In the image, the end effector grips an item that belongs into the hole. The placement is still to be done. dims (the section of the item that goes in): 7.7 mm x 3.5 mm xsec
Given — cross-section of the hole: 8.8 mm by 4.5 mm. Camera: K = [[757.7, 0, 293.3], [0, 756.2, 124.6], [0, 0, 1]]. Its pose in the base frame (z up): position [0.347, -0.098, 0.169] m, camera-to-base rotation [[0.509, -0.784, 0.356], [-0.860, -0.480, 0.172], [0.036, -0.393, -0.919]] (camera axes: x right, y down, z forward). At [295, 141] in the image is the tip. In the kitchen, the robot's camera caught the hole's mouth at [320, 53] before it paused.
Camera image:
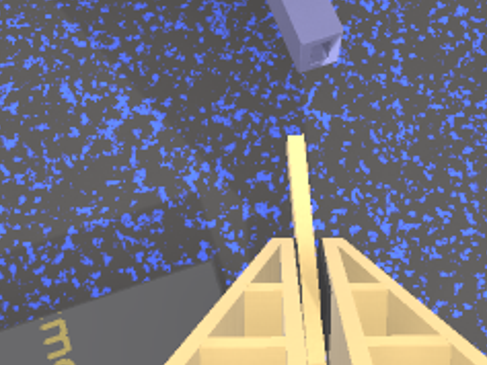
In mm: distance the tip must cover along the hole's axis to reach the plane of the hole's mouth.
17.6 mm
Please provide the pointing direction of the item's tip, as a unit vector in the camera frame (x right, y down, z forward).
[-0.09, -0.93, 0.36]
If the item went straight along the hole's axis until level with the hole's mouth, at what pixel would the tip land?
[266, 73]
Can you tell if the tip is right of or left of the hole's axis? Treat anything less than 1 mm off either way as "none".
left
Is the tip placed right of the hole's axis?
no
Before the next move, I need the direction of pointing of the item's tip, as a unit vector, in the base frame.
[0.81, 0.58, 0.03]
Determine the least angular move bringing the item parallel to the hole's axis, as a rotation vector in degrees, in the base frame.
[-1, 1, 16]
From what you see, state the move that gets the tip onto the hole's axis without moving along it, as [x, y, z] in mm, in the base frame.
[10.2, -8.0, 1.4]
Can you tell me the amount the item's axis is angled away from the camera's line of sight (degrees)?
69.9
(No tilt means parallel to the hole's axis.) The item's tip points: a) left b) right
b
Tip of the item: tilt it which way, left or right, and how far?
16.1° to the left
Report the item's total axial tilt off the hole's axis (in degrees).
16.2
